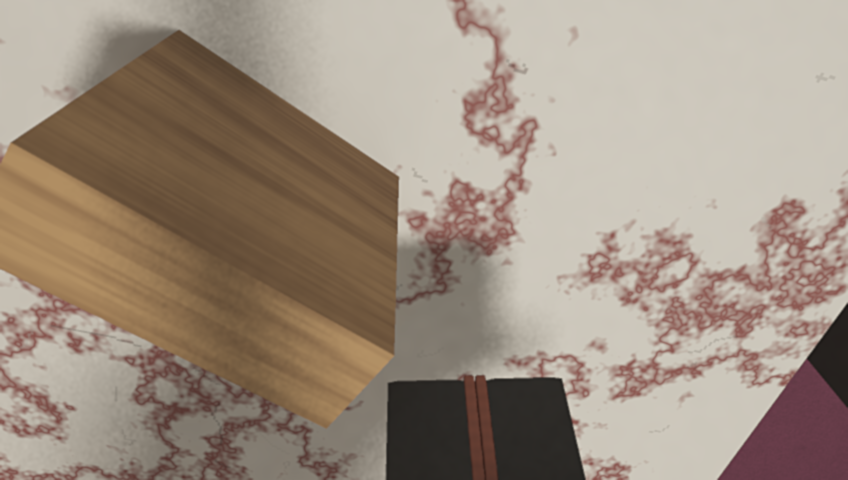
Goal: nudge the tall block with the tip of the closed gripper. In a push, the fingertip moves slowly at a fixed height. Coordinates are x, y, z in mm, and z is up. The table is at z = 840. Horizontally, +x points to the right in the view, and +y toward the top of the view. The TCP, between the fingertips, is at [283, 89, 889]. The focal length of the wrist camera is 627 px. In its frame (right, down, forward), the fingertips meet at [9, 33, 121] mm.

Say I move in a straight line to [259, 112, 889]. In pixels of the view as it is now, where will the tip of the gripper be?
[336, 316]

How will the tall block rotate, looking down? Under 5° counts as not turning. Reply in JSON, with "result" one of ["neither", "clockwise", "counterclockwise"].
{"result": "neither"}
